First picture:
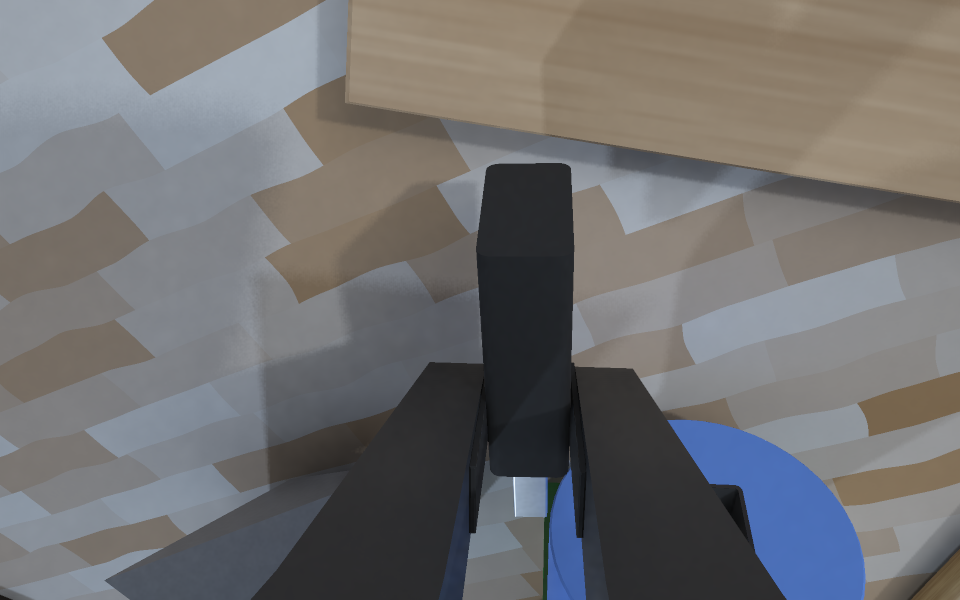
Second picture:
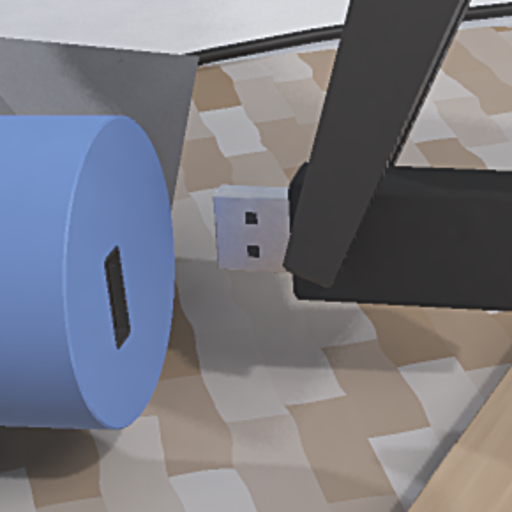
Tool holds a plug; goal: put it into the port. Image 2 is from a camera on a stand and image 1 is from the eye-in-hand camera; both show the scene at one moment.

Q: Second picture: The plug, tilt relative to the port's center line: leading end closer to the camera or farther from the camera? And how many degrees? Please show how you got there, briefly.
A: If it were straight, the plug would be seen about 73° from end-on
It's seen about 75° from end-on
Its rear end leans 75 - 73 = 2° farther from the camera, so its leading end points closer to the camera
Final answer: 2 degrees closer
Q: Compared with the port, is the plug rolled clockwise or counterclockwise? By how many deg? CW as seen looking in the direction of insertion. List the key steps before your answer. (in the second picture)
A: Across its leading end, its midline runs from (216, 189) to (221, 263)
Matched to the port, that would run from (216, 189) to (221, 264)
So it's rolled about 1° counterclockwise
Final answer: 1 degree counterclockwise
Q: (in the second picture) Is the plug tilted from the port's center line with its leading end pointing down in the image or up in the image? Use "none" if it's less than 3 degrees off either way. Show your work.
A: Leading end at (218, 227)
30 mm back along its center line: (417, 236)
If it were straight, that would be at (416, 229)
The difference has a component of 7.1 px down in the image
At about 6.89 px/mm, that's 7.1 / 6.89 = 1.0 mm
Its rear end leans asin(1.0 / 30) = 2° that way, so its leading end points up in the image
Final answer: none
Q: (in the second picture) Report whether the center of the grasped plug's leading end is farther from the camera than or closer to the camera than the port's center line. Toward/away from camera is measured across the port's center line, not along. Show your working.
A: The second picture: leading end at (218, 227), port at (117, 297)
The first picture: leading end at (531, 483), port at (727, 523)
Let g be the gap along the axis, d the offset away from the second picture's camera, and s the offset downward in the second picture
s ≈ -10.2 mm
In the second picture it looks 14.8 mm out along the axis: 0.94 g + 0.35 d + 0.01 s = 14.8
In the first picture it looks -26.6 mm across the axis (right is positive): -1.0 d + 0.05 s = -26.6
Solving: g = 6.1 mm, d = 26.1 mm
Final answer: farther
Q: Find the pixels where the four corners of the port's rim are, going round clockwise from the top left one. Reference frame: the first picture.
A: (705, 487), (737, 488), (752, 562), (717, 561)
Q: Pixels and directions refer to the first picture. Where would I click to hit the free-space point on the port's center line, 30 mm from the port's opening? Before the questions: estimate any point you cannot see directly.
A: (768, 376)
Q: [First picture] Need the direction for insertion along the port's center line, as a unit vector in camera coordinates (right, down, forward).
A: [0.04, 0.76, 0.65]
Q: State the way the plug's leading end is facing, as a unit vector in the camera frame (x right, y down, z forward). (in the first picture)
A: [0.05, 0.79, 0.61]
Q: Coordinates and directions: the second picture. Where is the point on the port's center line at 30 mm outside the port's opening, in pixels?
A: (331, 302)
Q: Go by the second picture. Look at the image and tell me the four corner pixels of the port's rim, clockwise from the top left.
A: (117, 249), (128, 330), (117, 345), (105, 263)
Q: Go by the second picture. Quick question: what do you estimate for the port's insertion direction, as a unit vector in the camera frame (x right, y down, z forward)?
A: [-0.98, -0.03, 0.22]
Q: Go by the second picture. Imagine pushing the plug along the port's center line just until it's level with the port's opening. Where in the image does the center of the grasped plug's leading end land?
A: (179, 226)
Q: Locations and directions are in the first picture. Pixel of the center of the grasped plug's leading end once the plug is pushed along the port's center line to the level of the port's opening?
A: (531, 508)
